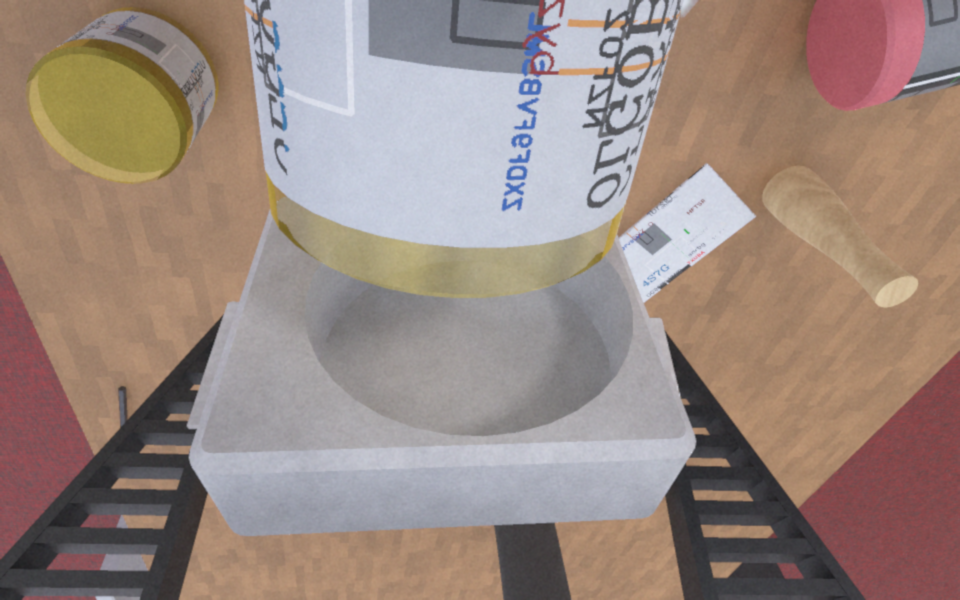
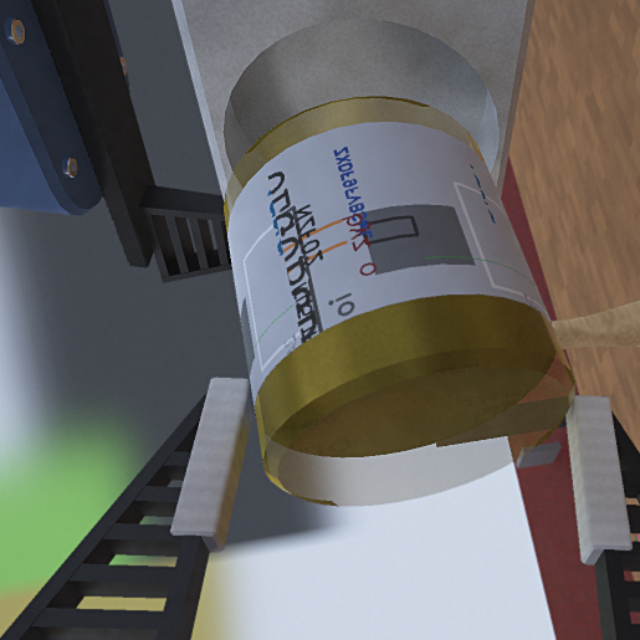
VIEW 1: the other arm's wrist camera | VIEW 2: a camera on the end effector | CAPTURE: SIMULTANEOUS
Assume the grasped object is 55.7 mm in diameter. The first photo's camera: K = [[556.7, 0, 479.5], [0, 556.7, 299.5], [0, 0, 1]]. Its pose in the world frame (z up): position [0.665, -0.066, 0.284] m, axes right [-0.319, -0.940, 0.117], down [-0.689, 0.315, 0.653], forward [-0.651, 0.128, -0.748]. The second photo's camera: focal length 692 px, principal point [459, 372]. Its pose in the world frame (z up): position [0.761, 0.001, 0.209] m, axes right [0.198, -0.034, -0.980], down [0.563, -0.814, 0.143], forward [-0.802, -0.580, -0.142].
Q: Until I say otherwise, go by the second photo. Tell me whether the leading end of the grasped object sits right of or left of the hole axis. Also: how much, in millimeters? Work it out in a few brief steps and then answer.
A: Leading end at [359, 200], hole at [365, 150]
Gap along the axis ≈ 22.7 mm
Pushed straight in, it lands at [354, 132]
Its miss has a component of 9.8 px left
Scale that way ≈ 4.29 px/mm
Offset = 9.8 / 4.29 = 2.3 mm
So: 2.3 mm left
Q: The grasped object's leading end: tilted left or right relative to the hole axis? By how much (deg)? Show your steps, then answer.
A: Leading end at [359, 200]
50 mm back along its center line: [416, 402]
If it were straight, that would be at [372, 399]
The difference has a component of 44.0 px right
At about 5.65 px/mm, that's 44.0 / 5.65 = 7.8 mm
Its rear end leans asin(7.8 / 50) = 9° that way, so its leading end points left
So: 9° left
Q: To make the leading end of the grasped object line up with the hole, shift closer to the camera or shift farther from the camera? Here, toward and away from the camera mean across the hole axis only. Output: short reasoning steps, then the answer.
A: The second photo: leading end at [359, 200], hole at [365, 150]
The first photo: leading end at [447, 207], hole at [471, 294]
Let g be the gap along the axis, d the offset away from the second photo's camera, and s the offset to the right in the second photo
s ≈ -2.3 mm
In the second photo it looks 10.1 mm out along the axis: 0.63 g + 0.78 d + 0.01 s = 10.1
In the first photo it looks -4.9 mm across the axis (right is positive): 0.99 d - 0.13 s = -4.9
Solving: g = 22.6 mm, d = -5.3 mm
So: farther
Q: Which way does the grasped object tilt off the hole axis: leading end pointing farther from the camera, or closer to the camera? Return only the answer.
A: closer
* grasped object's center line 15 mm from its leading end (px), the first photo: [454, 117]
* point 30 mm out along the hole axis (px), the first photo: [480, 161]
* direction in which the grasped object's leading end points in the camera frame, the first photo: [-0.11, 0.81, 0.58]
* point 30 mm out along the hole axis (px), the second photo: [372, 242]
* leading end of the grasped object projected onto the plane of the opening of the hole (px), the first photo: [445, 303]
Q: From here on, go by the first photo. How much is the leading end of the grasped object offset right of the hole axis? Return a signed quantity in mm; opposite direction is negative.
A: -5.0
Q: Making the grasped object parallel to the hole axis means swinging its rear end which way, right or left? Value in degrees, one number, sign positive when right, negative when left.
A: -3
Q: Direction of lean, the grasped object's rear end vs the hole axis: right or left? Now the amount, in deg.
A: 3° right
